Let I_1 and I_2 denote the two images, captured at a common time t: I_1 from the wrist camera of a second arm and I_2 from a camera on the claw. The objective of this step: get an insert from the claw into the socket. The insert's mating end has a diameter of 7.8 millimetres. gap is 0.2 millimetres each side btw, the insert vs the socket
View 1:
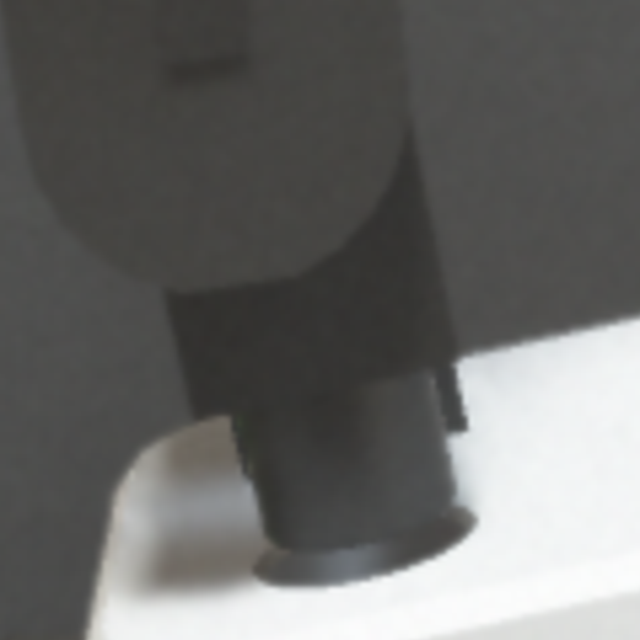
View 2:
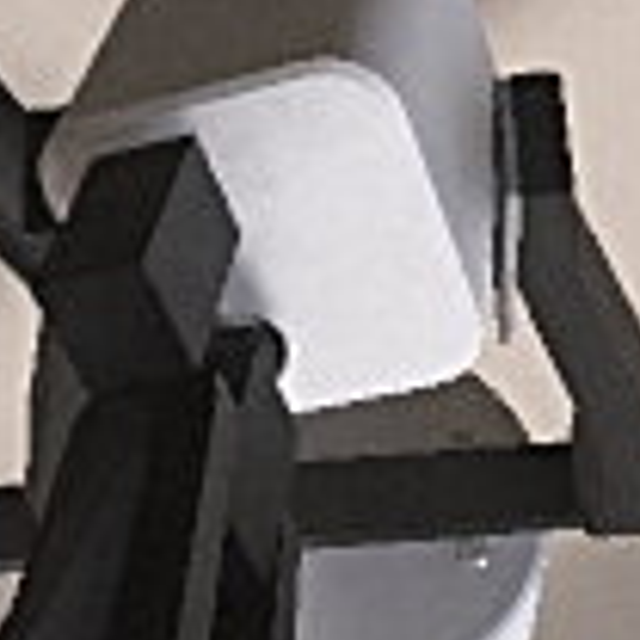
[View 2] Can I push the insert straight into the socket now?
Yes. It's lined up and straight, so slide it straight in.
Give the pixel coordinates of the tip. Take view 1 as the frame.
[362, 516]
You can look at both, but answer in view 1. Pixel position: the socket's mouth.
[365, 544]
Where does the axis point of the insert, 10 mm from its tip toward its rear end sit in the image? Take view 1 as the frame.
[306, 272]
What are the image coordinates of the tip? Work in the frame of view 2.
[242, 356]
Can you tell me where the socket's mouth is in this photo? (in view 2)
[243, 349]
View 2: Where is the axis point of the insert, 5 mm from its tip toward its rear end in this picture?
[233, 388]
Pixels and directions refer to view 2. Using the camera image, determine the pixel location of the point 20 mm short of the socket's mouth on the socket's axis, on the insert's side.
[202, 489]
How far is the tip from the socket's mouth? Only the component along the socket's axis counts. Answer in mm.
1.1 mm
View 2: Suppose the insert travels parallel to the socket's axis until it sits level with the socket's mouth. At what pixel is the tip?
[244, 349]
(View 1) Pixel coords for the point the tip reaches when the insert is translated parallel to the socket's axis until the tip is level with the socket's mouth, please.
[368, 543]
